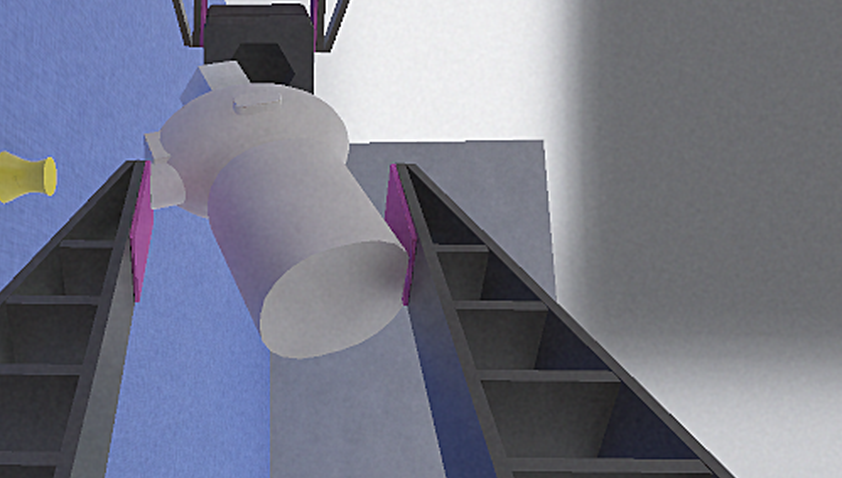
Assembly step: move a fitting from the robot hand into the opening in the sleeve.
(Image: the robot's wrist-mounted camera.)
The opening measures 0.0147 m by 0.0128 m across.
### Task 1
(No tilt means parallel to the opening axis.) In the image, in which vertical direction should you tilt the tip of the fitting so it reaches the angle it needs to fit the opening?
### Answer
Down

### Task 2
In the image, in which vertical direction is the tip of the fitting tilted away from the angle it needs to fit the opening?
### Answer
Up

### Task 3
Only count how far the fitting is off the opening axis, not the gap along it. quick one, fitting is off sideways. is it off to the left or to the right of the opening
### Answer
to the left

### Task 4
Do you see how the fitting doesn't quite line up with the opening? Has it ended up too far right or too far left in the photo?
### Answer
It's ended up too far left.

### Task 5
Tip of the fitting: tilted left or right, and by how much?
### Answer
Left by 18.9°
